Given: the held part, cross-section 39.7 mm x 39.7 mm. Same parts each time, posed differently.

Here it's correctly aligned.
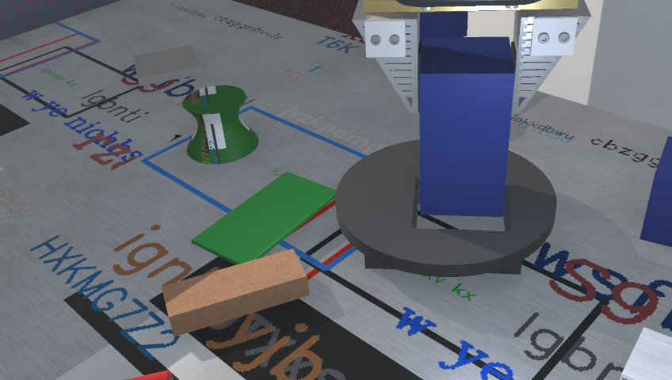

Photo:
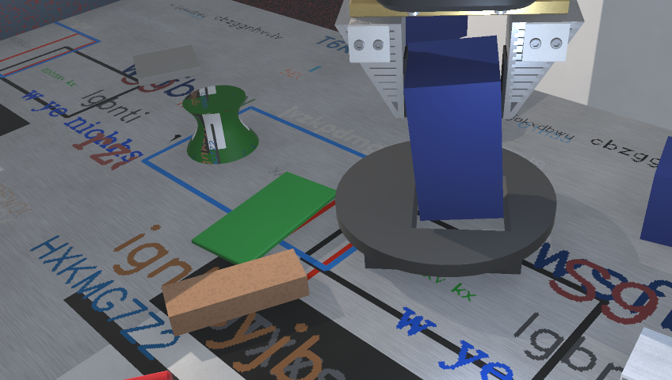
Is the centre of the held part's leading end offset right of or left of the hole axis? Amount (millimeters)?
0.2 mm right
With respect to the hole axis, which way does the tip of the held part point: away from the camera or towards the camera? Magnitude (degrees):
5.5° away
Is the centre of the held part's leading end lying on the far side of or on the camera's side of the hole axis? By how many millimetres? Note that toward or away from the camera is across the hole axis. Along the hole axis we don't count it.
3.5 mm to the camera's side
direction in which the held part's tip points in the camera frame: [0.17, 0.76, 0.63]

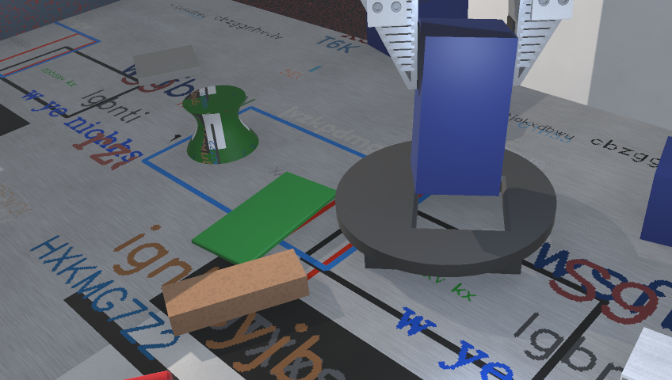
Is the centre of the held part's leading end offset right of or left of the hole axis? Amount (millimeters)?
4.4 mm left
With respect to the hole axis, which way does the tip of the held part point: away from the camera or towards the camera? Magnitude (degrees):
9.8° towards
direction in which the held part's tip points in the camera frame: [-0.01, 0.90, 0.43]

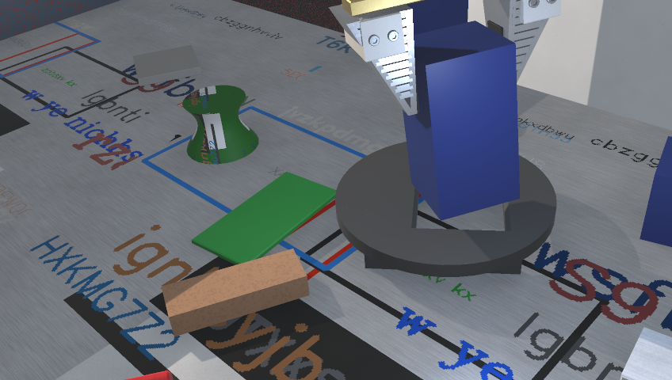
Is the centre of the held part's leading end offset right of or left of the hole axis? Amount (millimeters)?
1.2 mm right
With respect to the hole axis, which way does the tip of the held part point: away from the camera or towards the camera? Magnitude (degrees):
3.7° towards
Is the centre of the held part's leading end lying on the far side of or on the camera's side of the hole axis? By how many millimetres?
11.5 mm to the camera's side
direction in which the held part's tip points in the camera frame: [0.16, 0.85, 0.49]

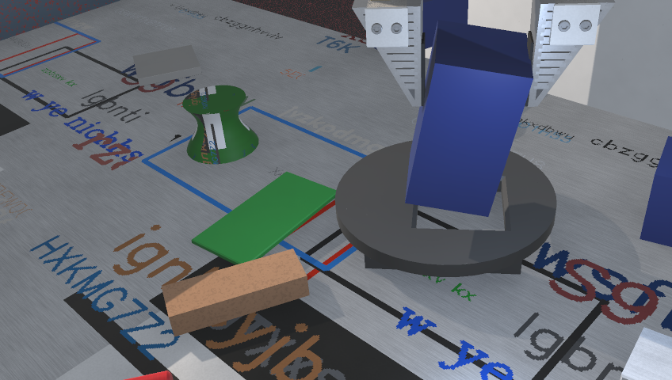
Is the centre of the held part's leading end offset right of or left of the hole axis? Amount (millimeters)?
6.8 mm left
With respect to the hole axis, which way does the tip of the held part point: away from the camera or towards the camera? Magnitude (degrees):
4.2° away
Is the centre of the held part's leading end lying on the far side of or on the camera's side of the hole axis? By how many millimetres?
7.6 mm to the camera's side
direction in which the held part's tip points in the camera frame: [-0.10, 0.76, 0.65]

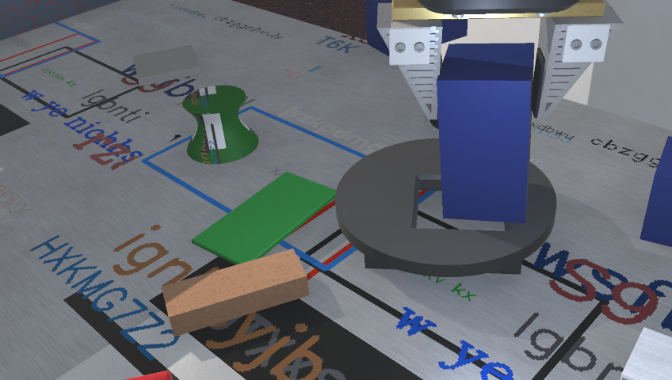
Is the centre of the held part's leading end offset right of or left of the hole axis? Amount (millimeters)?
13.4 mm right
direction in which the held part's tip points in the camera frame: [0.12, 0.82, 0.56]

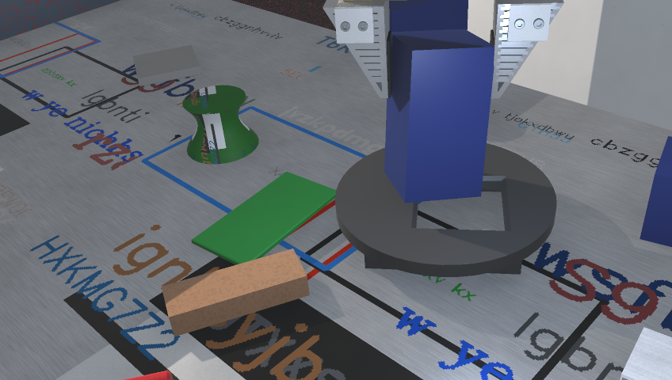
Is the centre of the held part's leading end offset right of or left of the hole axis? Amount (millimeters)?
15.4 mm left
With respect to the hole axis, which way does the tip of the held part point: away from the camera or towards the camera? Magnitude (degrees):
10.3° towards
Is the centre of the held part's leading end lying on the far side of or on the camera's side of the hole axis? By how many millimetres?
7.5 mm to the far side
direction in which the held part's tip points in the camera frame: [0.00, 0.91, 0.42]
